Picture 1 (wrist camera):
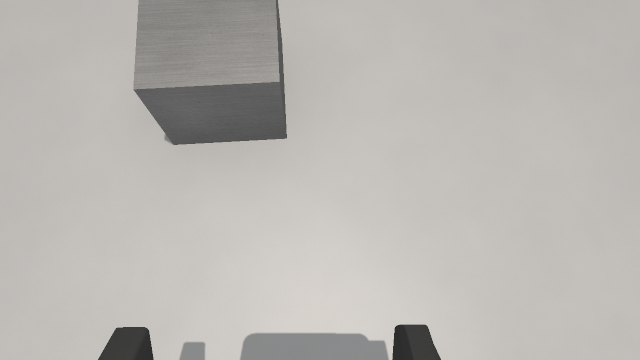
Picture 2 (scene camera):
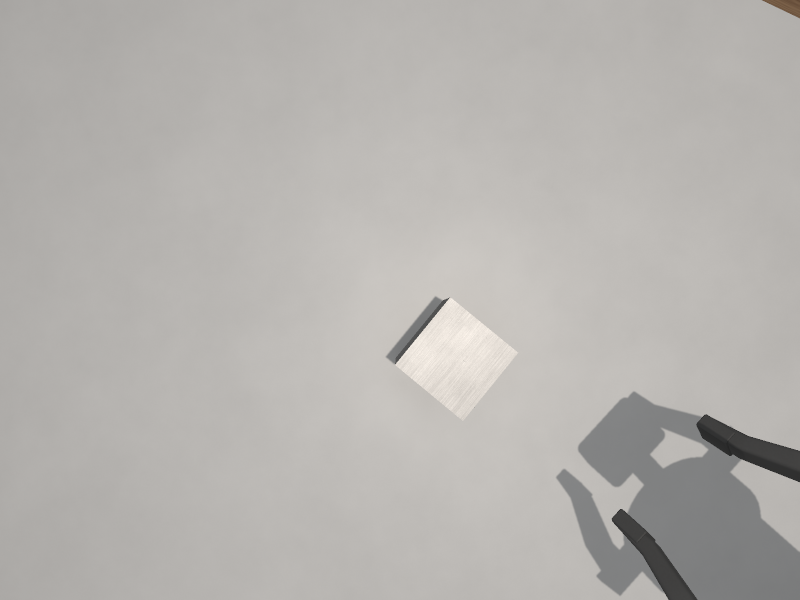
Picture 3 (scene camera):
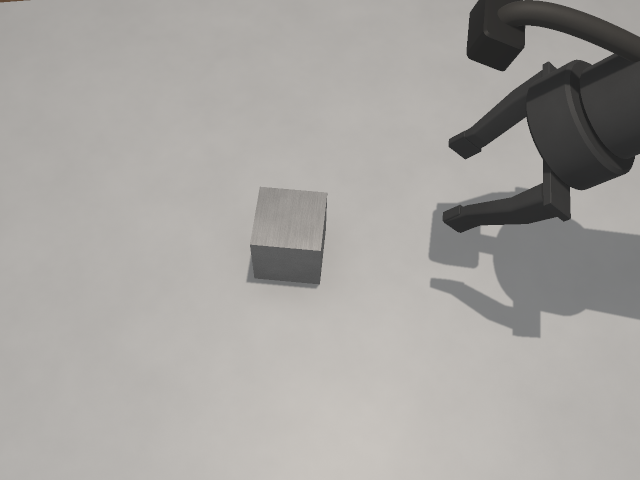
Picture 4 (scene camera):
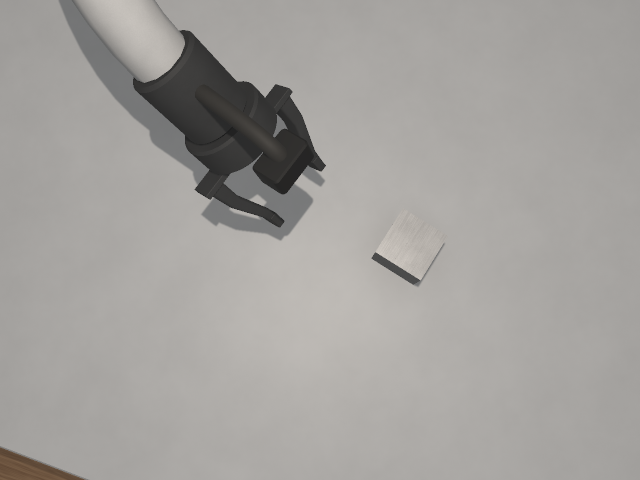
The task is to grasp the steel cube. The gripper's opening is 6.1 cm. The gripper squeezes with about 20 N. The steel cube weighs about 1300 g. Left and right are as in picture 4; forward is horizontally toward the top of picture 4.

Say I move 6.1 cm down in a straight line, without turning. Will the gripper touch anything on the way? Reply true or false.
false
